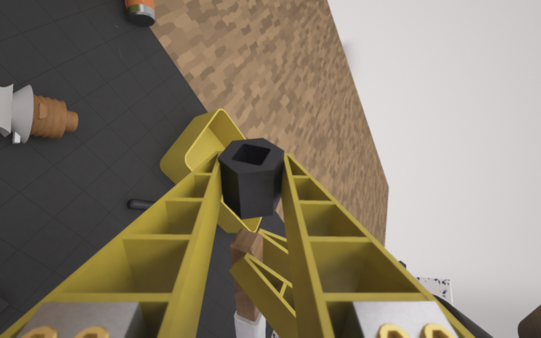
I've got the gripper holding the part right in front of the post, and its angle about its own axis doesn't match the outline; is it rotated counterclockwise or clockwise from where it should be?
It's rotated 2° counterclockwise from where it should be.
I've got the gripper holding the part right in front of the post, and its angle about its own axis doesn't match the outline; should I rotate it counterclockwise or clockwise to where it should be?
Rotate it 2° clockwise.
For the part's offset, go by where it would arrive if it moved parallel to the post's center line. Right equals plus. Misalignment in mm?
4.0 mm
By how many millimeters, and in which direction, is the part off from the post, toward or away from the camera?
8.3 mm away from the camera
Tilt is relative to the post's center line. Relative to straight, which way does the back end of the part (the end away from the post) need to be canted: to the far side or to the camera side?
Far side
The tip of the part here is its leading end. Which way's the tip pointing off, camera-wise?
Away from the camera.
